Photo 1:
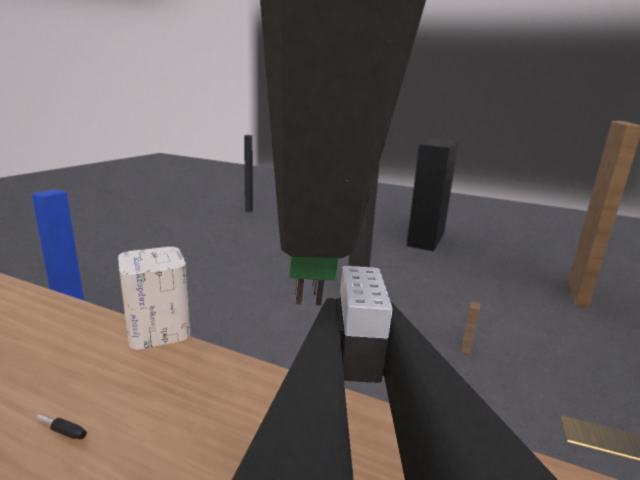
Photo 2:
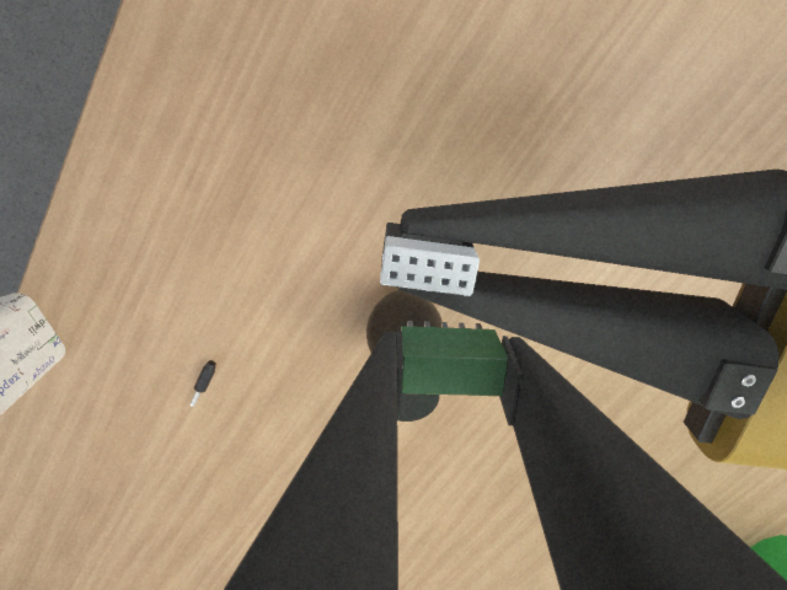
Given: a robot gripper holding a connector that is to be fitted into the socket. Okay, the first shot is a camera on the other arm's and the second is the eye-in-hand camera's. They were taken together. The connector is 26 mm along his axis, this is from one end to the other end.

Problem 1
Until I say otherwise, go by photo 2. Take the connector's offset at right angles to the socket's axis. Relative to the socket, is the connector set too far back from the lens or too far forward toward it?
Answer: Too far back from the lens, 19.0 mm.

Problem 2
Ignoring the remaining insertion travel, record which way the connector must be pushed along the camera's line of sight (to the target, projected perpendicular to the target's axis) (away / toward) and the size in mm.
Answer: Toward, 19.0 mm

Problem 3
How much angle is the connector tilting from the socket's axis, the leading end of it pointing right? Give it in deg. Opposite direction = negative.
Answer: -1.7

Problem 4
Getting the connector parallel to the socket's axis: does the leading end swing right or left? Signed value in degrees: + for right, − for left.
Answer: +1.7

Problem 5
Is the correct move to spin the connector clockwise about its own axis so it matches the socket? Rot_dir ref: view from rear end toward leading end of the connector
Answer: yes

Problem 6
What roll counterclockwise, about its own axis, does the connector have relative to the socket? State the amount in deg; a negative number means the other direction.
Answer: +5.3

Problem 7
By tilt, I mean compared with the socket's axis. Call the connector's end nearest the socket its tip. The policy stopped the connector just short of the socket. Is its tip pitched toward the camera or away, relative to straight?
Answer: Its tip is pitched away from the camera.

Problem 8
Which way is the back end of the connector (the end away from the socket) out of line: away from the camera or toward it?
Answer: Toward it
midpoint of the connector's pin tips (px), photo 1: (305, 284)
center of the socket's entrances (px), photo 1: (365, 284)
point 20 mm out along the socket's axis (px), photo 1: (373, 220)
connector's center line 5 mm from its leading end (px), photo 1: (307, 268)
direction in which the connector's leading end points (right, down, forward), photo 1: [-0.11, 0.93, 0.36]
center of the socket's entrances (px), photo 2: (429, 271)
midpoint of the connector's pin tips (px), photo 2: (443, 332)
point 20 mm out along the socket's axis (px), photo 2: (434, 301)
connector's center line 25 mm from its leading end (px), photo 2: (453, 375)
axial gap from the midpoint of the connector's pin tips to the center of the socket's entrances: 2.1 mm
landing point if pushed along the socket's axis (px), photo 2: (442, 328)
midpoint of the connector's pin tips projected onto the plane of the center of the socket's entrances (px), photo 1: (305, 291)
